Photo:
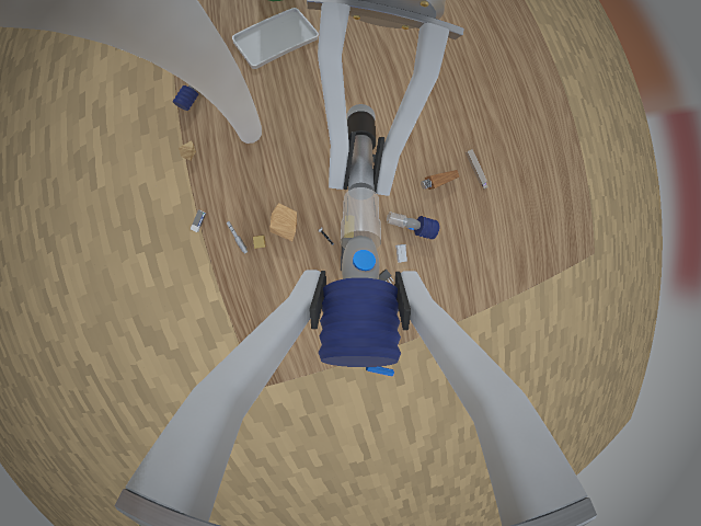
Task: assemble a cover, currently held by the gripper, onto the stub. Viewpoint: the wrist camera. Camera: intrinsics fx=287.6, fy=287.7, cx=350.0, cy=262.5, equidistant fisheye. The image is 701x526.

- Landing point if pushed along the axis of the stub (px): [361, 191]
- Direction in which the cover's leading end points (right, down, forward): [0.02, -0.88, 0.47]
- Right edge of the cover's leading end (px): [378, 198]
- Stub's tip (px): [361, 191]
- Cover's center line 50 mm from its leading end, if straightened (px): [360, 277]
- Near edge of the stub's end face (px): [361, 182]
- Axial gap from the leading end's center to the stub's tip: 5.5 mm

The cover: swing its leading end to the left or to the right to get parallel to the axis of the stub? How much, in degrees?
0 degrees
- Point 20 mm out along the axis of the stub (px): [360, 218]
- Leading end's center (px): [361, 198]
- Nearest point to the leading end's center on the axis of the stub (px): [361, 198]
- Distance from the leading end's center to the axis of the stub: 0.1 mm
